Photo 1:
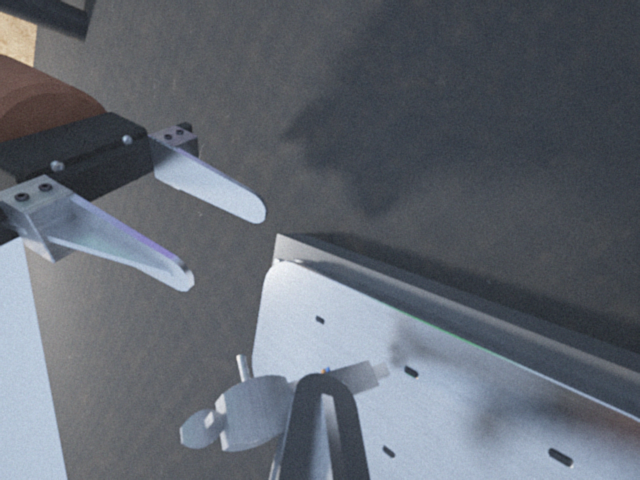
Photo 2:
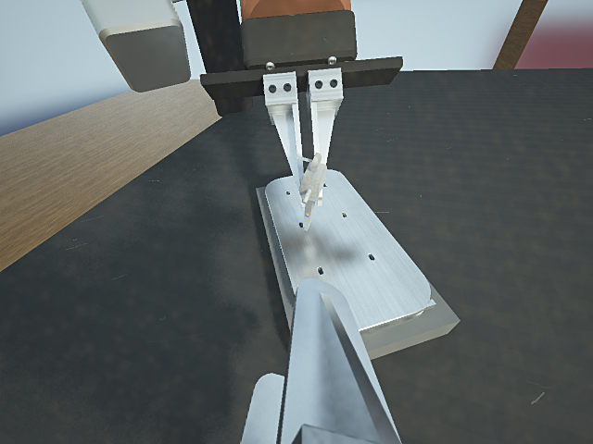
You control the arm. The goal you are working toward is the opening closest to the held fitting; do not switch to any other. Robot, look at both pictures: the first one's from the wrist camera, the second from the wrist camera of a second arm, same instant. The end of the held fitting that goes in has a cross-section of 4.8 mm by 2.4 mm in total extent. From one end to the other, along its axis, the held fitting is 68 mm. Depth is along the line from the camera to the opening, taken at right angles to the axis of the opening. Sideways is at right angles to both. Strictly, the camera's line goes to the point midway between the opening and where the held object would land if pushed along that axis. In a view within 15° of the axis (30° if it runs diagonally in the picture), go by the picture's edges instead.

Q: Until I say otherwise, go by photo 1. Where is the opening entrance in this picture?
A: (410, 372)
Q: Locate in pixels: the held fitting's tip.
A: (386, 369)
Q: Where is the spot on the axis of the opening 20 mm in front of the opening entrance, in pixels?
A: (384, 397)
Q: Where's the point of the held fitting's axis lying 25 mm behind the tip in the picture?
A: (329, 387)
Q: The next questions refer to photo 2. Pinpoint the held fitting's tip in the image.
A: (306, 227)
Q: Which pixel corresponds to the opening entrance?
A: (301, 224)
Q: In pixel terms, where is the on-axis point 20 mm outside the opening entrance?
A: (299, 204)
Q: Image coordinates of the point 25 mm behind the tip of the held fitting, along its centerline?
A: (309, 207)
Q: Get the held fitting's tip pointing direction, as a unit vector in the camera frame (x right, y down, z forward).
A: [-0.03, 0.52, 0.86]
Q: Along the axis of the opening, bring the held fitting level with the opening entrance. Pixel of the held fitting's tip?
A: (307, 231)
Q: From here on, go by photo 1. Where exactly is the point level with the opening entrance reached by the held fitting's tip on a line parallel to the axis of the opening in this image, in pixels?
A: (390, 366)
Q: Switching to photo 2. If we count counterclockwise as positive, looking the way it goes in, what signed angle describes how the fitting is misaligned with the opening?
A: -35°
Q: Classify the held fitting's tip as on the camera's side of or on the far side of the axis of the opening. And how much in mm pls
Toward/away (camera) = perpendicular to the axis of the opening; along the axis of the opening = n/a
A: camera's side, 6.8 mm
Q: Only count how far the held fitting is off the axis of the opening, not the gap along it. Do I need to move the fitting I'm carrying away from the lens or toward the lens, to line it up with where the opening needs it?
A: I need to move it away from the lens.
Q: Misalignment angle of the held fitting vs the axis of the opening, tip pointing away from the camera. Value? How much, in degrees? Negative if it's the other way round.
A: 16
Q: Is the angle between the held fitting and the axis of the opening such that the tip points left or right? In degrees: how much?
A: left, 5°
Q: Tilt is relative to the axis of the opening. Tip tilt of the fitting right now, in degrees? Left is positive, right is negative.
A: +5°
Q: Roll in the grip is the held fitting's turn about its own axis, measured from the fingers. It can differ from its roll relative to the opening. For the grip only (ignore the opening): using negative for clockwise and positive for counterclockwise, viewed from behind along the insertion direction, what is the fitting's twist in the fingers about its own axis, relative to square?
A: -23°
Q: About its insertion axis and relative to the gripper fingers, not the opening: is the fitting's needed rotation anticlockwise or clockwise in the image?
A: anticlockwise
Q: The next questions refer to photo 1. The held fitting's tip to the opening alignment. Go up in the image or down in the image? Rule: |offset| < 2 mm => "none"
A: down
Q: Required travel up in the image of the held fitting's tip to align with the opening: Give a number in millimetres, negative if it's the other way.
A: -5.8
